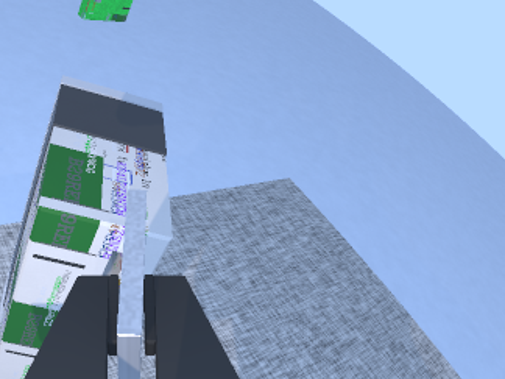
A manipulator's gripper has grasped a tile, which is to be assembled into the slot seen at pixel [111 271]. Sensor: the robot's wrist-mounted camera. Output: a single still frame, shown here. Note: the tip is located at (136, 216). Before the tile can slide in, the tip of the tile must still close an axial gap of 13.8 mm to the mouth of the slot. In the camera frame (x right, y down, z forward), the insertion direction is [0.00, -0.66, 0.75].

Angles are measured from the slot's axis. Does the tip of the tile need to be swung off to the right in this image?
No.
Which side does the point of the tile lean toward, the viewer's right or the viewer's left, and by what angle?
The viewer's right, 3°
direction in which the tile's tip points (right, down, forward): [0.05, -0.66, 0.75]
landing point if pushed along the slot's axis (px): (136, 183)
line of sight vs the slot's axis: 48 deg
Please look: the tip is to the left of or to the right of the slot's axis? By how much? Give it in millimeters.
right, 7 mm
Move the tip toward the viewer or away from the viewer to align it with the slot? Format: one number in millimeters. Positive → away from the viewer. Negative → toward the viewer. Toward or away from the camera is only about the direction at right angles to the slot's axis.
37
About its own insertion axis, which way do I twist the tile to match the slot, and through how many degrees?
Clockwise, through 18 degrees.
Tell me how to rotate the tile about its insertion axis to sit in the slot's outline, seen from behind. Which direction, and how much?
Clockwise, 18 degrees
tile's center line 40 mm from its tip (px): (129, 347)
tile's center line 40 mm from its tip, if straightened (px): (139, 346)
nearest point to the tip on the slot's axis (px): (111, 304)
